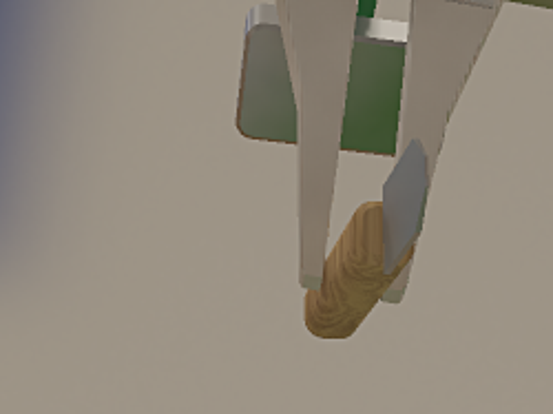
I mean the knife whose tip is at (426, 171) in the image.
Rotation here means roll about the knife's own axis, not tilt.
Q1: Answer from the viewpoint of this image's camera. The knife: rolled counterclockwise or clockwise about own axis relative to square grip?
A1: counterclockwise
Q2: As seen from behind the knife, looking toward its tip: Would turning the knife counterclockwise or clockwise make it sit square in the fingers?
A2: counterclockwise
